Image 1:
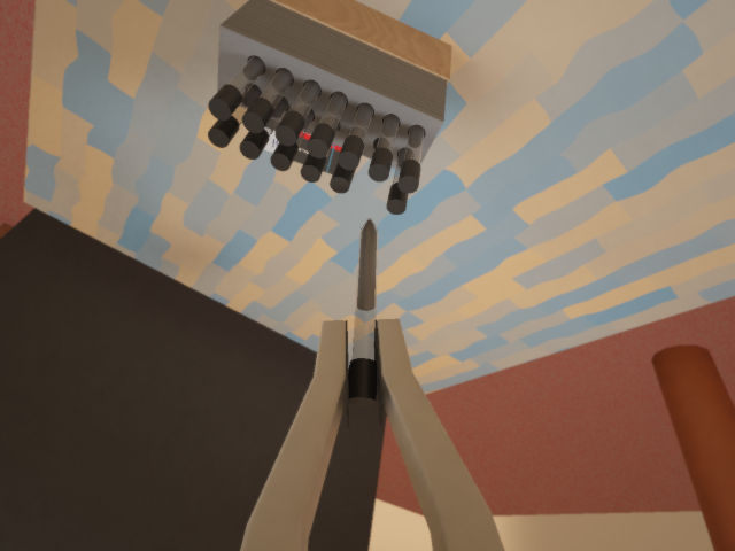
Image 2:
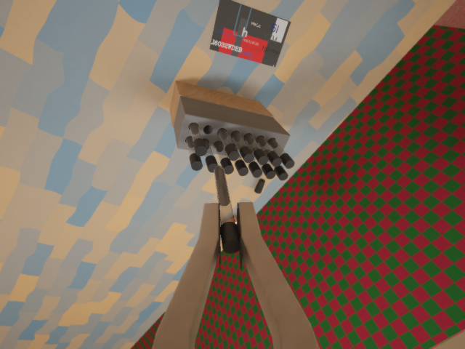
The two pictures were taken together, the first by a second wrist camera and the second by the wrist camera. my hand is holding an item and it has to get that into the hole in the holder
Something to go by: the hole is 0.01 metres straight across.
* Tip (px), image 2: (218,166)
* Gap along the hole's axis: 65.3 mm
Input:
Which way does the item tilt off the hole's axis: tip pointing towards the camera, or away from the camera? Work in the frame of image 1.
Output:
Towards
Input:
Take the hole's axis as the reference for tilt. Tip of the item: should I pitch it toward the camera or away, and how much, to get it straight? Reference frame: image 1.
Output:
Away, 4°
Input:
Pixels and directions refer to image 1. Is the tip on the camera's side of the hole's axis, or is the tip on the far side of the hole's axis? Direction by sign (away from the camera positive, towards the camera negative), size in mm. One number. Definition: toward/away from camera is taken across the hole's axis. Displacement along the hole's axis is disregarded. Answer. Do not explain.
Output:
-1.2
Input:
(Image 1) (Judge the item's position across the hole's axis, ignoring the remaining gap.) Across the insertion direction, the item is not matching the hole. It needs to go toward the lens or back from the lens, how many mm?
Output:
Back from the lens, 1.2 mm.
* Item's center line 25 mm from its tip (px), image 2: (221,183)
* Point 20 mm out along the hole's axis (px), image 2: (211,138)
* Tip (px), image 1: (369,219)
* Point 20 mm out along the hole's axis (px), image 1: (376,165)
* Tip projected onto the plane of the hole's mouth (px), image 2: (204,130)
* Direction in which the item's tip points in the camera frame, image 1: [0.04, -0.82, 0.58]
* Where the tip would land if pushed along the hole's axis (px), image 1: (387,145)
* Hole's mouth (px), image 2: (208,129)
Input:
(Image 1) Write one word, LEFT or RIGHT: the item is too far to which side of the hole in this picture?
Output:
RIGHT
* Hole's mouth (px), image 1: (381,145)
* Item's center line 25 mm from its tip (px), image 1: (367,262)
